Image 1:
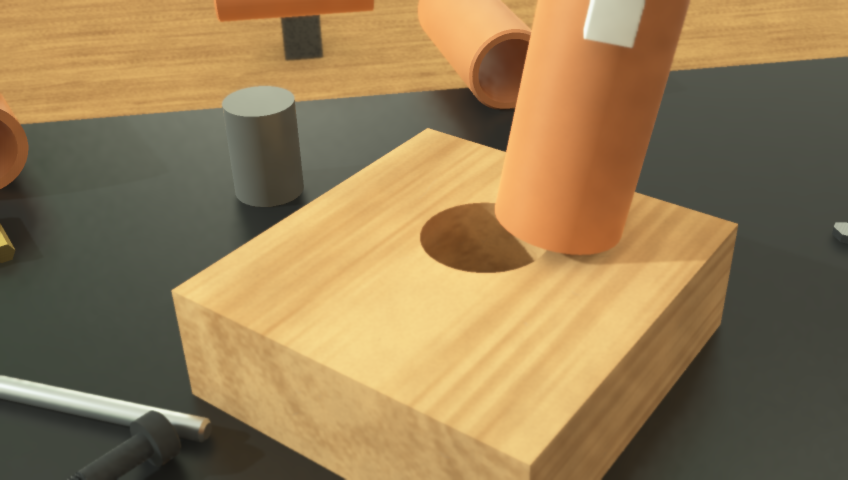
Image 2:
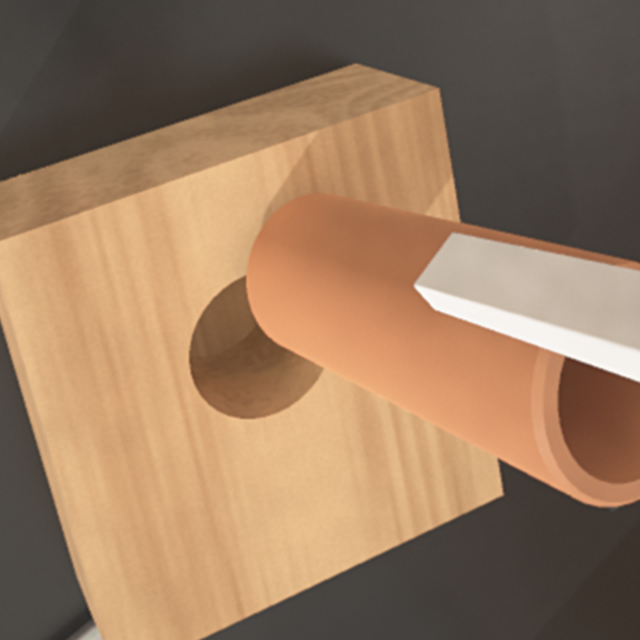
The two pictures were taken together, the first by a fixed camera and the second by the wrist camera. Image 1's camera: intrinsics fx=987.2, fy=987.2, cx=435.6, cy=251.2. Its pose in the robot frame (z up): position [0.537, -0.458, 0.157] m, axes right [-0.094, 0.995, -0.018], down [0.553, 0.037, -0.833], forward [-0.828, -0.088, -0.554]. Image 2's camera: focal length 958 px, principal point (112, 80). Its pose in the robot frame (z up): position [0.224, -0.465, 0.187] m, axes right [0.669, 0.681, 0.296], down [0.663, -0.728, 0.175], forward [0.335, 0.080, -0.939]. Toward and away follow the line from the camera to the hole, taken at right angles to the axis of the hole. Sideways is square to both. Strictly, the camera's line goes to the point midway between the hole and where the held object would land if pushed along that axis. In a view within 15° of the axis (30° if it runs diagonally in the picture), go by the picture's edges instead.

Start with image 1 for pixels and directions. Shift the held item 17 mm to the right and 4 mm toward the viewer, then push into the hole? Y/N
No. That move goes the wrong way. Swing the held item's tail end 9.5° to the left and 2.8° toward the viewer, pivoting on its leading end. Shift the held item 17 mm to the left and 4 mm toward the viewer. Then slide it straight in.
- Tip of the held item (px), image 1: (558, 219)
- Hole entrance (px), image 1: (484, 236)
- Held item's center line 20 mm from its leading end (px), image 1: (577, 143)
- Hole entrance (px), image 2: (262, 345)
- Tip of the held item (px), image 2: (316, 272)
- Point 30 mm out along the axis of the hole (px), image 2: (343, 424)
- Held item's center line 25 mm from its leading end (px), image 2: (401, 303)
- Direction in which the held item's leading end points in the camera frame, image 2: [-0.37, -0.02, 0.93]
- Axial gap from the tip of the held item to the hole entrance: 3 mm
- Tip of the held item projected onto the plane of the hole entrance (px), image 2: (309, 267)
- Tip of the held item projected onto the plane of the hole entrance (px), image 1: (557, 229)
